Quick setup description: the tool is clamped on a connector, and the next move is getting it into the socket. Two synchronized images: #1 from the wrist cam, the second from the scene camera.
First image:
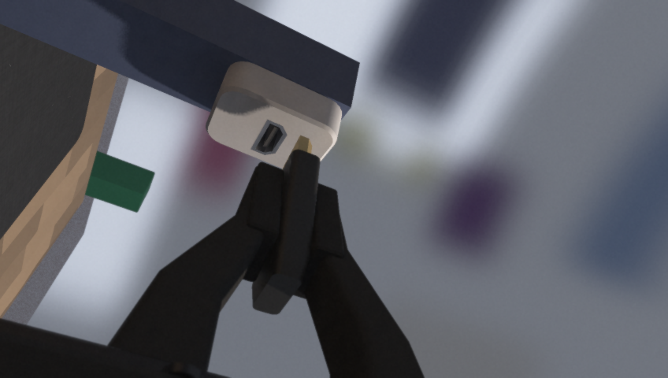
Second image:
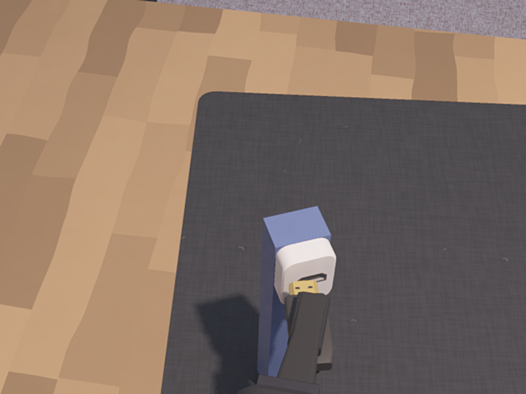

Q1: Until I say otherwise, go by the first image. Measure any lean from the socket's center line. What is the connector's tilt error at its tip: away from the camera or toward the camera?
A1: The tip is off by 13° away from the camera.
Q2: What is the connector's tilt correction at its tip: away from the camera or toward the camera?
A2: The tip needs 13° toward the camera.
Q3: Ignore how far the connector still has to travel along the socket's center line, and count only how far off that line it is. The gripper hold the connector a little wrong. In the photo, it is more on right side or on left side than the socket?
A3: Right side
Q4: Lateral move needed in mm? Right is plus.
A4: -9.2 mm
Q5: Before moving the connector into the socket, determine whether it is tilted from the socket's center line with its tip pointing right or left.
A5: Left
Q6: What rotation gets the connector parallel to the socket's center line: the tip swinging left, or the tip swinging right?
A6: Right
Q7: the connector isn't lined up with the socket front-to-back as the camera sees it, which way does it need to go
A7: back, away from the camera
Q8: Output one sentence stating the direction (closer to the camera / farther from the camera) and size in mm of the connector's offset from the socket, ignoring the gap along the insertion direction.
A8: The connector is 5.5 mm closer to the camera.
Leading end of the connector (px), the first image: [298, 154]
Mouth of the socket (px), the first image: [270, 139]
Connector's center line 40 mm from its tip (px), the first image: [280, 268]
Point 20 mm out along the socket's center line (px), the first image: [253, 194]
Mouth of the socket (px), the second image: [311, 279]
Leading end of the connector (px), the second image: [302, 283]
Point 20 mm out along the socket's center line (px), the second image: [325, 311]
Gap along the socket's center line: 6.4 mm
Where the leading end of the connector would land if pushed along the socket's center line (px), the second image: [298, 273]
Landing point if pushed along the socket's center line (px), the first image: [302, 137]
